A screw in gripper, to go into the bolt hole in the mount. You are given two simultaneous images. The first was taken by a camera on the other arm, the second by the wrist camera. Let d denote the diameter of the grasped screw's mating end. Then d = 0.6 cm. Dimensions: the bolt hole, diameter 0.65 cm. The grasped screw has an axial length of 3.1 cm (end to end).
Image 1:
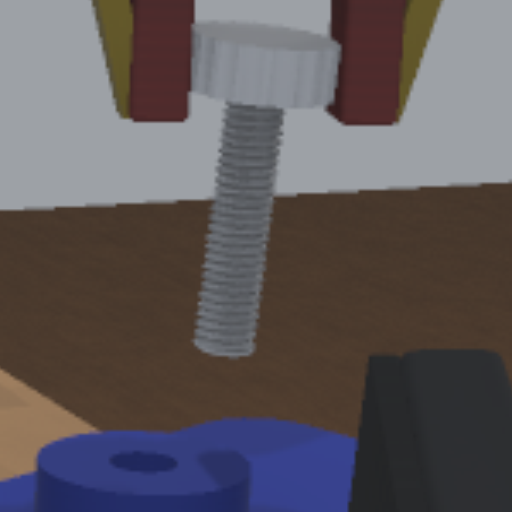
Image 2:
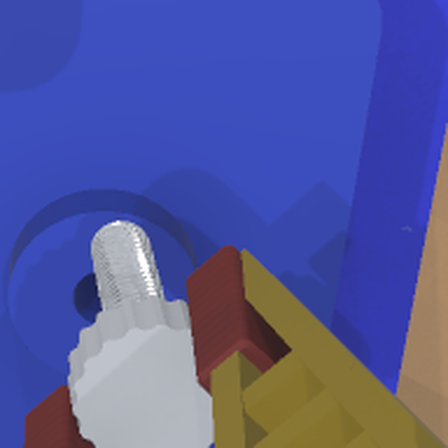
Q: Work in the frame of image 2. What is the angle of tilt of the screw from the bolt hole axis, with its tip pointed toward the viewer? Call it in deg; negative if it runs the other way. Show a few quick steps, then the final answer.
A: If it were straight, the screw would be seen about 26° from end-on
It's seen about 26° from end-on
Its tail end leans 26 - 26 = 0°
Final answer: 0
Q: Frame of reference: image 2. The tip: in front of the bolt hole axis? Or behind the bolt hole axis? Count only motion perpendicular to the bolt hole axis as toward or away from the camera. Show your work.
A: Image 2: tip at [120, 246], bolt hole at [103, 297]
Image 1: tip at [223, 348], bolt hole at [143, 461]
Let g be the gap along the axis, d the offset away from image 2's camera, and s the offset to the right in image 2
s ≈ 1.9 mm
In image 2 it looks -5.1 mm out along the axis: 0.46 g + 0.89 d - 0.01 s = -5.1
In image 1 it looks 11.4 mm out along the axis: 0.96 g - 0.25 d - 0.15 s = 11.4
Solving: g = 9.4 mm, d = -10.6 mm
Final answer: in front
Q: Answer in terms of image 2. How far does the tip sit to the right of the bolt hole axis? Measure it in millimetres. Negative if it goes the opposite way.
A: 1.9
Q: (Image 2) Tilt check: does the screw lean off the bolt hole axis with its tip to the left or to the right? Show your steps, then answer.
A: Tip at [120, 246]
30 mm back along its center line: [154, 393]
If it were straight, that would be at [128, 398]
The difference has a component of 26.6 px to the right
At about 11.63 px/mm, that's 26.6 / 11.63 = 2.3 mm
Its tail end leans asin(2.3 / 30) = 4° that way, so its tip points to the left
Final answer: left
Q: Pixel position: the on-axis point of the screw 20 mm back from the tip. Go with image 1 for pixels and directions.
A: [249, 148]
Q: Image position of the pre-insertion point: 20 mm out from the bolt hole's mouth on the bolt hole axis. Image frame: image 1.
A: [153, 257]
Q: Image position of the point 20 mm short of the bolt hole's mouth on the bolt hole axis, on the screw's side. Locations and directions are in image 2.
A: [107, 392]
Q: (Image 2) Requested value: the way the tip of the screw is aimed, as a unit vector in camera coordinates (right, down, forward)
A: [-0.07, -0.40, 0.91]
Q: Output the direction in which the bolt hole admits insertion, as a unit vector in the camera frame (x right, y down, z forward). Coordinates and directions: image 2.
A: [0.00, -0.41, 0.91]
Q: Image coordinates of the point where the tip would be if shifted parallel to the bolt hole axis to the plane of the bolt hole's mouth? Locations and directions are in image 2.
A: [117, 206]
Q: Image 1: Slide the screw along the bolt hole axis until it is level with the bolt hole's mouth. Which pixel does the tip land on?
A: [218, 441]
